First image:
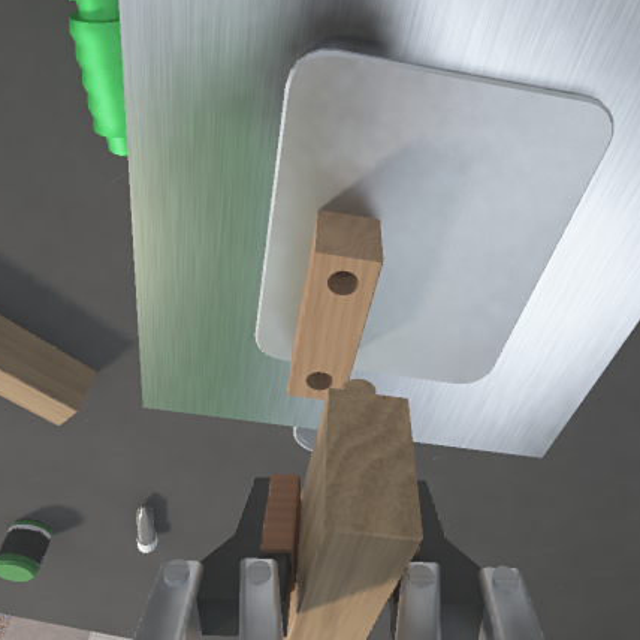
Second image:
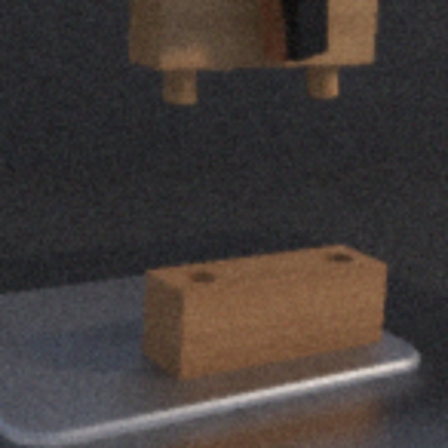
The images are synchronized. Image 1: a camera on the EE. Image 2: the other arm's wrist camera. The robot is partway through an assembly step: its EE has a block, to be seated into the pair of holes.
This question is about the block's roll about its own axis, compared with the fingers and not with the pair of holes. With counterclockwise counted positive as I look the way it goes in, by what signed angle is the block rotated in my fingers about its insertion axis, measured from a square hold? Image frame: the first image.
-10.1°
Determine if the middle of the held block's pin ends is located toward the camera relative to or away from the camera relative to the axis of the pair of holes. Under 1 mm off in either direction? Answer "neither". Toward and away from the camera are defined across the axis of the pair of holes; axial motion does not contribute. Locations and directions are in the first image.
Toward
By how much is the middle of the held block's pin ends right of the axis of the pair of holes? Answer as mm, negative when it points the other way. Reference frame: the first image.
3.4
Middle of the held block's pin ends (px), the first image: [340, 445]
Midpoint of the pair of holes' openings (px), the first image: [330, 336]
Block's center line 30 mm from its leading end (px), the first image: [338, 572]
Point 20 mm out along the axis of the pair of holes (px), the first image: [328, 385]
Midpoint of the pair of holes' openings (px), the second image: [269, 266]
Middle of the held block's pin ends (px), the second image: [253, 99]
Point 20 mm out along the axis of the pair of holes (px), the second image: [273, 191]
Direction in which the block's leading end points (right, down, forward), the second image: [-0.04, 0.99, 0.15]
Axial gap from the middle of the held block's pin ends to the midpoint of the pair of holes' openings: 44.0 mm
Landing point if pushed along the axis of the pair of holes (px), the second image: [244, 267]
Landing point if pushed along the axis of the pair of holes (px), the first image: [341, 322]
